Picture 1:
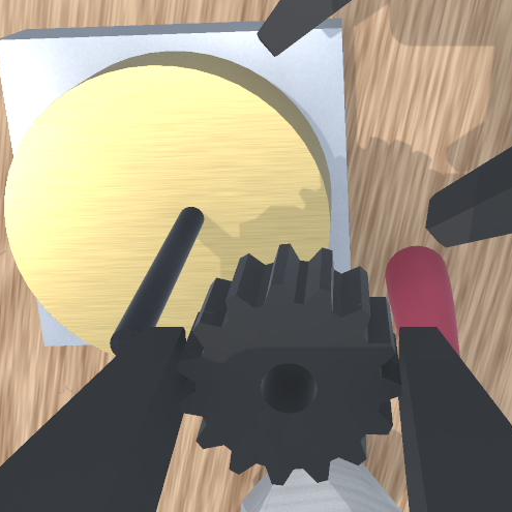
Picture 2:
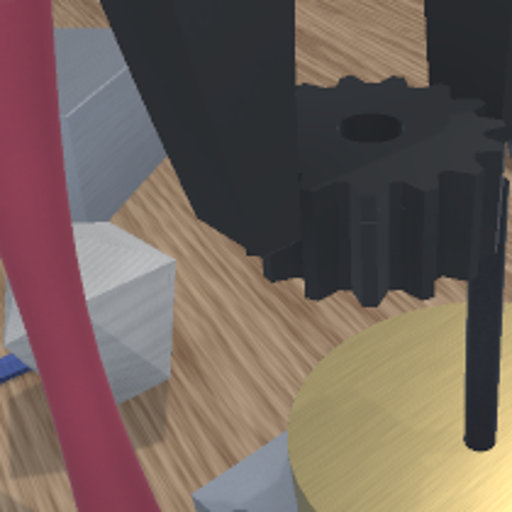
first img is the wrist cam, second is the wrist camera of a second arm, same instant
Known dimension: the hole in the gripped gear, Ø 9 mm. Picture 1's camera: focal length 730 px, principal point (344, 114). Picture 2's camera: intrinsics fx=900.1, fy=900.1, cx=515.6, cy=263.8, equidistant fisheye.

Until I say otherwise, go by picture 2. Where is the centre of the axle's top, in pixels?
(489, 182)
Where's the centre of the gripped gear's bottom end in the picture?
(370, 229)
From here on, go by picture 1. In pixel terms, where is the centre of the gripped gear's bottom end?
(295, 336)
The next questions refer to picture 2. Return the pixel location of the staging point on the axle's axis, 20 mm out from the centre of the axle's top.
(494, 73)
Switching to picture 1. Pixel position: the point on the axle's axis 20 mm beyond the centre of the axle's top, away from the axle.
(93, 412)
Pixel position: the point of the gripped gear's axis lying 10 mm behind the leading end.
(291, 367)
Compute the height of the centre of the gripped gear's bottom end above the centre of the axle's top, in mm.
7.2
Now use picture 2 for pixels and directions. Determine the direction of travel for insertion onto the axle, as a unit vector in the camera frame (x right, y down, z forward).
[-0.05, 0.84, 0.54]
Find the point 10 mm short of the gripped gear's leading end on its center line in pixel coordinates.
(370, 166)
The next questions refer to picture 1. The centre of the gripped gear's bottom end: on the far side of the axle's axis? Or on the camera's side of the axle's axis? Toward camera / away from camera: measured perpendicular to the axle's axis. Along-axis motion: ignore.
camera's side
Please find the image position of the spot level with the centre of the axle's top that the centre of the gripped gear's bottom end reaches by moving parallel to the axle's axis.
(297, 315)
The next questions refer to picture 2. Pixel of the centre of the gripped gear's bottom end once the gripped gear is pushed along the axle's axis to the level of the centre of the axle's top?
(372, 272)
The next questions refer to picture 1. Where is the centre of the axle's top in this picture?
(127, 344)
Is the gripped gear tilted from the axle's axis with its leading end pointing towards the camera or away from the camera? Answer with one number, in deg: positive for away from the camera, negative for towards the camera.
2.2
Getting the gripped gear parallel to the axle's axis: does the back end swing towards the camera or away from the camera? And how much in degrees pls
2.2° away
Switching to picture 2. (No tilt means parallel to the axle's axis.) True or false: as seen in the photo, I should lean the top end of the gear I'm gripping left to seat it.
True
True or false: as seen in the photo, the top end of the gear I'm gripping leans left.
False
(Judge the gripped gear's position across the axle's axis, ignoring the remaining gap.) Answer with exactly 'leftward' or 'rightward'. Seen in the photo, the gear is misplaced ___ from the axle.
leftward
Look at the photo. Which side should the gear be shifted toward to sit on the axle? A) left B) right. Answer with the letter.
B
